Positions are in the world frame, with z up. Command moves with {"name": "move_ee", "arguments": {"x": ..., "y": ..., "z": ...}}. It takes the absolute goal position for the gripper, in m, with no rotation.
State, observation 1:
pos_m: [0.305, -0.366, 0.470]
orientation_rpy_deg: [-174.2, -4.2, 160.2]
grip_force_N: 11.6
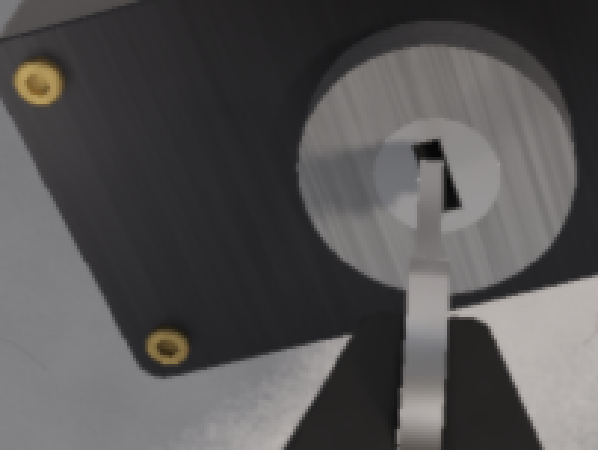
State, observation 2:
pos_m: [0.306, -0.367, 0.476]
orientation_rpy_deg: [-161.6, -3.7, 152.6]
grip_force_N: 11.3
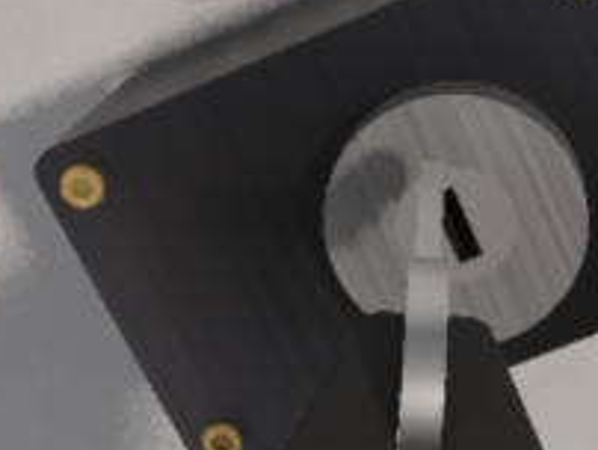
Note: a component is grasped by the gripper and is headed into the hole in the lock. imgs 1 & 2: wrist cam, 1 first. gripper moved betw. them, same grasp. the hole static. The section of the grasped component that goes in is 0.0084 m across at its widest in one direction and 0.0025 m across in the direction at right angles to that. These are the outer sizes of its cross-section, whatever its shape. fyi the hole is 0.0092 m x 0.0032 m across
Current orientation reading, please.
[-161.6, -3.7, 152.6]
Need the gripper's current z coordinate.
0.476
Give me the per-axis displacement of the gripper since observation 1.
[0.001, -0.001, 0.006]
